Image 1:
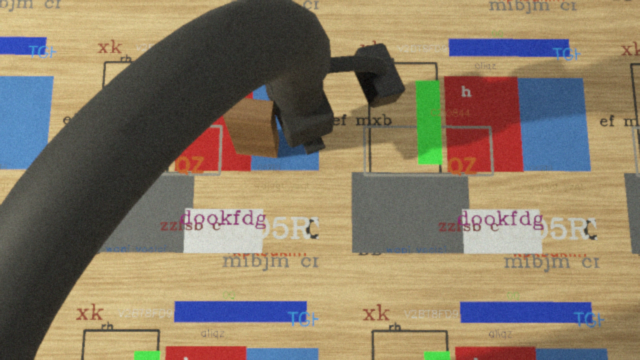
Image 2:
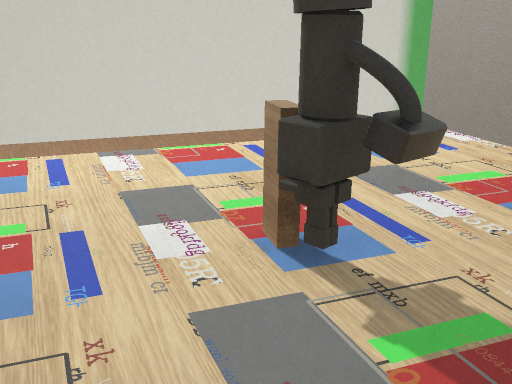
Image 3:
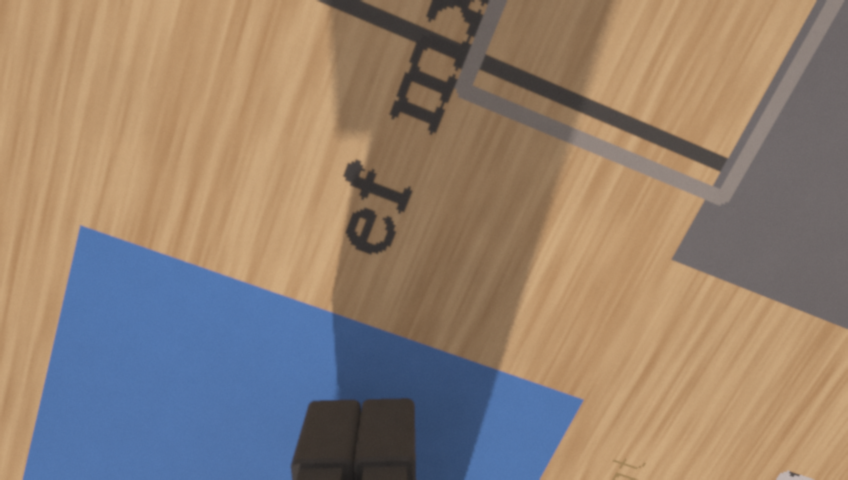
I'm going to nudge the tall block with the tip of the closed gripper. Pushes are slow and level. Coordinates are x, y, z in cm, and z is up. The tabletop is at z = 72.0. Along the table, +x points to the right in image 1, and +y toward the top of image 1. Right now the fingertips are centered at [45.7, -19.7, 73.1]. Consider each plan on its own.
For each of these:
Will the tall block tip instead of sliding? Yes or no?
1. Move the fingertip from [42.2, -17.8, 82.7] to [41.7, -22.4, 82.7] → Yes
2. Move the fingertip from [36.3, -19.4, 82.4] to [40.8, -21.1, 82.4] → Yes
